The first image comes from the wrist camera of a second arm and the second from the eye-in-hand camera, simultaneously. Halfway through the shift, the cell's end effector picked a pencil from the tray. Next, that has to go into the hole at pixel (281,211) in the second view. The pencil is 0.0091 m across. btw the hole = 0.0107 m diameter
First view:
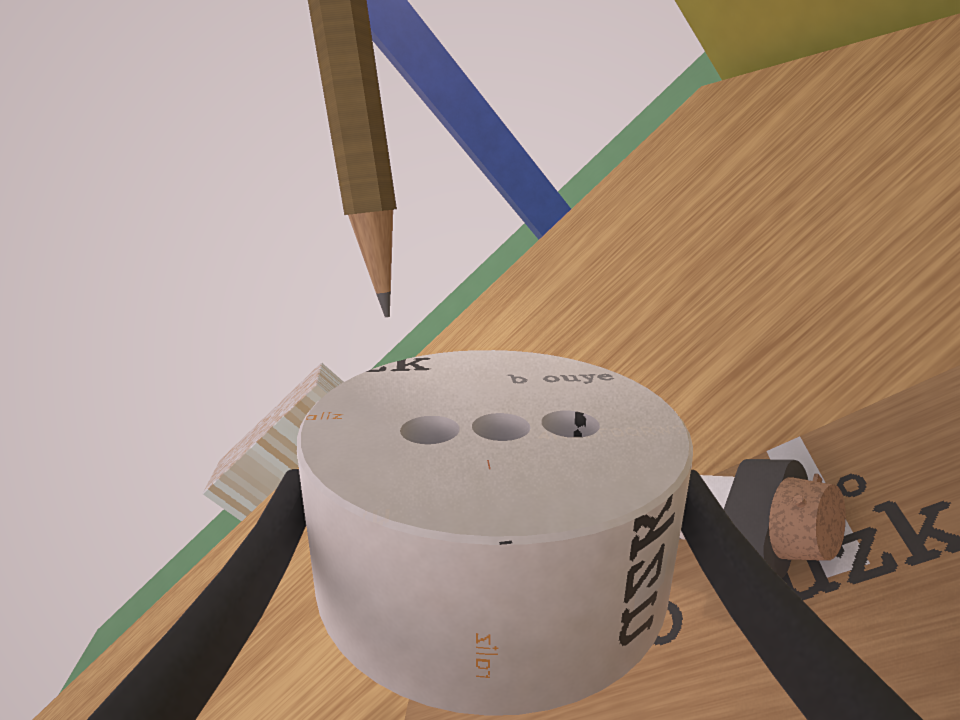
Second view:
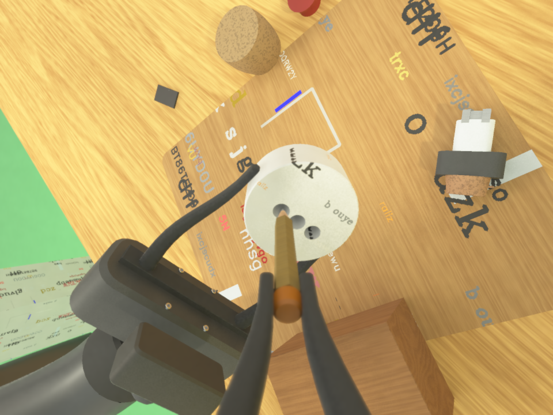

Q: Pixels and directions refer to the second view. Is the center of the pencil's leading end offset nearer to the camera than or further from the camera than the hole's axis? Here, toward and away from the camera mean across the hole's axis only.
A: nearer
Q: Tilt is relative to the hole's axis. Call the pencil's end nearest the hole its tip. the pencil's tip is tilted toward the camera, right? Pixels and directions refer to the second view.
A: no
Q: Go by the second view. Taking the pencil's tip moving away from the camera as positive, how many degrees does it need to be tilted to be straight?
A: -9°
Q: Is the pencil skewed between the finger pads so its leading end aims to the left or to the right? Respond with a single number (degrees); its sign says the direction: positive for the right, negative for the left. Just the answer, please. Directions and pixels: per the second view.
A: 0
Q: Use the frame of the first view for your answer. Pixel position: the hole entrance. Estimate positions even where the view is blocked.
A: (430, 429)
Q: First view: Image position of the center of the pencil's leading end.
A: (387, 317)
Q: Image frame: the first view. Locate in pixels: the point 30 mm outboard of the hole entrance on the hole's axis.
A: (425, 263)
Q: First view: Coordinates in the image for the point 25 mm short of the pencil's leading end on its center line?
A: (364, 173)
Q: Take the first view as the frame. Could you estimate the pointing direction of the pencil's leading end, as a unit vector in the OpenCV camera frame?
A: [0.11, 0.96, 0.27]
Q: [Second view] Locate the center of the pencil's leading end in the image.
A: (282, 209)
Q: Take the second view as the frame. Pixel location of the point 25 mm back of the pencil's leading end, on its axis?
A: (283, 228)
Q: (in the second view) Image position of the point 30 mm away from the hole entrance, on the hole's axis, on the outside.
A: (282, 239)
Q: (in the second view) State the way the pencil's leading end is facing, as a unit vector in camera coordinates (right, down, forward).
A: [0.00, -0.35, 0.94]
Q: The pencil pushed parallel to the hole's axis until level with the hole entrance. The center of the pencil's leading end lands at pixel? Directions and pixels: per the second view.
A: (281, 194)
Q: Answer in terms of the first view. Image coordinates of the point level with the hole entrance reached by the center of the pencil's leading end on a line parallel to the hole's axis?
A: (392, 408)
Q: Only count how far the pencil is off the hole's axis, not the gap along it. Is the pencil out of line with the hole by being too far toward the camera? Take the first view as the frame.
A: No
